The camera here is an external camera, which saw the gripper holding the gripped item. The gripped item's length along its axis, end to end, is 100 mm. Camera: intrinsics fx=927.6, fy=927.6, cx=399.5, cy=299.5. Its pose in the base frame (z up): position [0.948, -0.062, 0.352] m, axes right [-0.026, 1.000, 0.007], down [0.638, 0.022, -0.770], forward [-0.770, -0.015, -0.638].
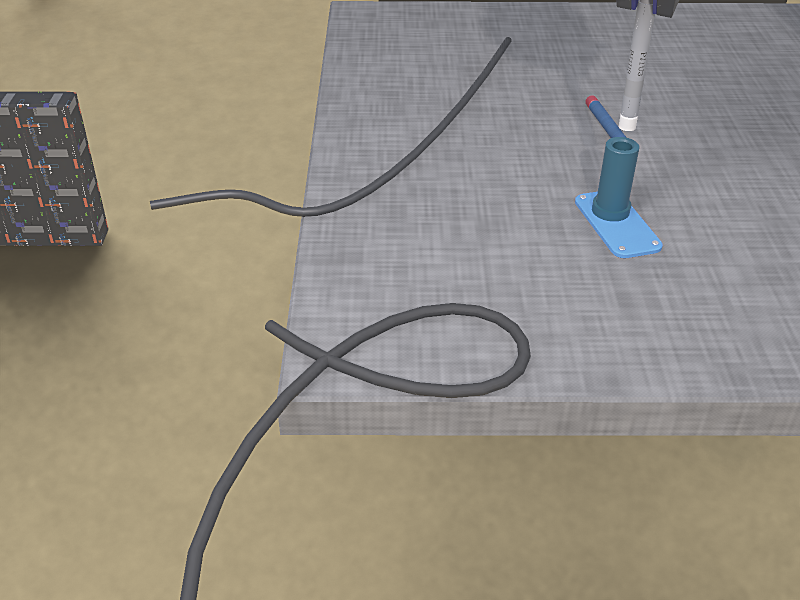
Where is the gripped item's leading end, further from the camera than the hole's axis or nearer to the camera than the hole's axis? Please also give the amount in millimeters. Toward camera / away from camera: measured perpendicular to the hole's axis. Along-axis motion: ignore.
Nearer, 4.5 mm
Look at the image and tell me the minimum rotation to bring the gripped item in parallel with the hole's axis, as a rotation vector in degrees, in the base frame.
[-1, 1, 0]
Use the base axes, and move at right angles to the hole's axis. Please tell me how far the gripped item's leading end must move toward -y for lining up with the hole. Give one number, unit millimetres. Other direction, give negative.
-0.3
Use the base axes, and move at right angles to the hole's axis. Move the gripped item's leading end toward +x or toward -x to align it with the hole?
-x
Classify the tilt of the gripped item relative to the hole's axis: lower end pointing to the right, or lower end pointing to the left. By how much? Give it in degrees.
Right, 1.1 degrees
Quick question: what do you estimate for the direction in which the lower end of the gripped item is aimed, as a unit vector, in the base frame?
[0.01, 0.02, -1.00]
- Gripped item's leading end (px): (627, 128)
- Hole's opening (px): (622, 144)
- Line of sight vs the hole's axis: 60.9 degrees
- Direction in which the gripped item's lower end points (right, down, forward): [0.01, 0.78, 0.63]
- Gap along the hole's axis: 14.2 mm
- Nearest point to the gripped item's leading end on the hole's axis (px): (626, 124)
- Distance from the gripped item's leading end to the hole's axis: 4.6 mm
